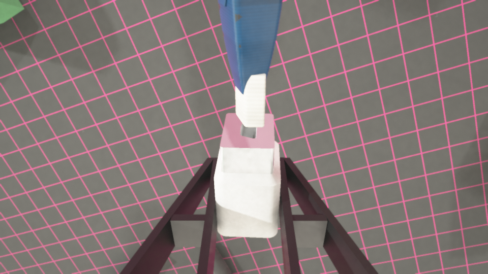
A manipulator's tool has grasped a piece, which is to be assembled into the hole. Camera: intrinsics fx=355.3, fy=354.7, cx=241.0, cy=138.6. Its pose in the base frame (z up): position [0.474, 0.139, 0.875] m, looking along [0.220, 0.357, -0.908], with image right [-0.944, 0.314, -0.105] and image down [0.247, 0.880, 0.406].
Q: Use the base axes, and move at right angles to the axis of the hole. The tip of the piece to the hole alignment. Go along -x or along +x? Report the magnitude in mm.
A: 1 mm +x
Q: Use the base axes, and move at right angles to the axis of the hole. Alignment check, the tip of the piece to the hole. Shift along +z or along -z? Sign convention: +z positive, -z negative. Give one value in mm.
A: -16
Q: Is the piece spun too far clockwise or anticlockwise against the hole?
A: anticlockwise
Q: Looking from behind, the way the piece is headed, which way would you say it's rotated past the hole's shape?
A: Counterclockwise.
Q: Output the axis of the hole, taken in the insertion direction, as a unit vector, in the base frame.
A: [0.32, 0.94, -0.13]
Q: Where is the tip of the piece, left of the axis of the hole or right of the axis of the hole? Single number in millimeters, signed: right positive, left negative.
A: 0
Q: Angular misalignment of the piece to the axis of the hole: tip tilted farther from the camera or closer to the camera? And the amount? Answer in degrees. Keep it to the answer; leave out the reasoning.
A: 1° farther
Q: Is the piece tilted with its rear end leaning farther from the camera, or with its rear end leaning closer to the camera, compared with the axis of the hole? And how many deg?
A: 1° closer
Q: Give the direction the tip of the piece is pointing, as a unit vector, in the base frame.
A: [0.32, 0.94, -0.15]
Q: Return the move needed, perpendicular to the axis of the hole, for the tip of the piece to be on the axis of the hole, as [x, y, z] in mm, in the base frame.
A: [0.6, -2.5, -15.9]
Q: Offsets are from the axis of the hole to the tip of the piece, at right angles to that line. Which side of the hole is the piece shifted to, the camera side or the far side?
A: The camera side, 16 mm.
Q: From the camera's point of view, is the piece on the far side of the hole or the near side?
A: The near side
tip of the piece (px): (248, 118)
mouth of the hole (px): (248, 129)
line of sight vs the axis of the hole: 60°
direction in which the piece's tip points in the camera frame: [0.01, 0.84, 0.54]
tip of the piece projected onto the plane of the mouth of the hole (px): (248, 178)
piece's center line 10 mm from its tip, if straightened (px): (248, 53)
